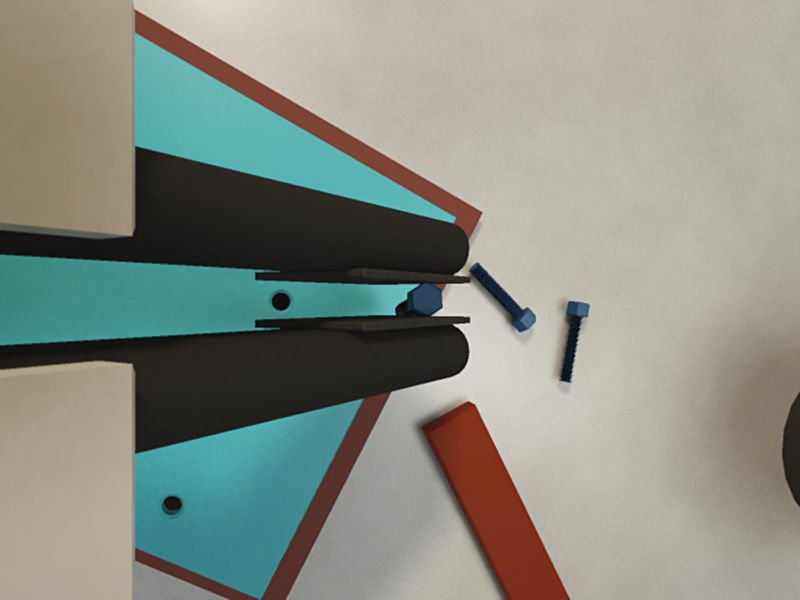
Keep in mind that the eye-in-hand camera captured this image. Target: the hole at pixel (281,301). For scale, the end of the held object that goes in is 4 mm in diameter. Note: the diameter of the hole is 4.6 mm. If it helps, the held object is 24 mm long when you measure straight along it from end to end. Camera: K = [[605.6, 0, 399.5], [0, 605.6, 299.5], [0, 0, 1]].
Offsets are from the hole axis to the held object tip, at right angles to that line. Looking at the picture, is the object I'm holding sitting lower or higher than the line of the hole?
lower

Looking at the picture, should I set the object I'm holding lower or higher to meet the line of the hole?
higher

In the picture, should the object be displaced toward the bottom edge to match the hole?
No

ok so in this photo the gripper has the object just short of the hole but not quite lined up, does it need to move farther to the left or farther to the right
farther to the left

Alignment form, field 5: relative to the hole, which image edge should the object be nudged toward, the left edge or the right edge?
Left edge

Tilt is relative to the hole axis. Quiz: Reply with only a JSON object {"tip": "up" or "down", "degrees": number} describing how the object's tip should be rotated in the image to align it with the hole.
{"tip": "up", "degrees": 6}
